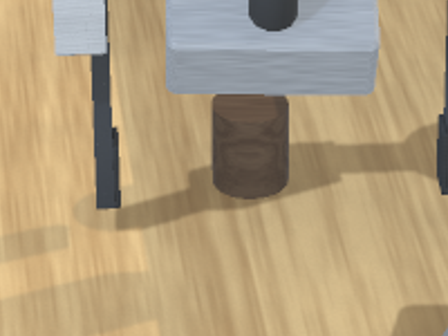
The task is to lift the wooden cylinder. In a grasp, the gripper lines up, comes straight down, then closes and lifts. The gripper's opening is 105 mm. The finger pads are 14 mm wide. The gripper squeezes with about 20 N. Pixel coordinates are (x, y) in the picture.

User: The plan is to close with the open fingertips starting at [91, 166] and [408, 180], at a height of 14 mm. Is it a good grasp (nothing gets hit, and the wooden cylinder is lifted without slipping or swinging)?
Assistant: No
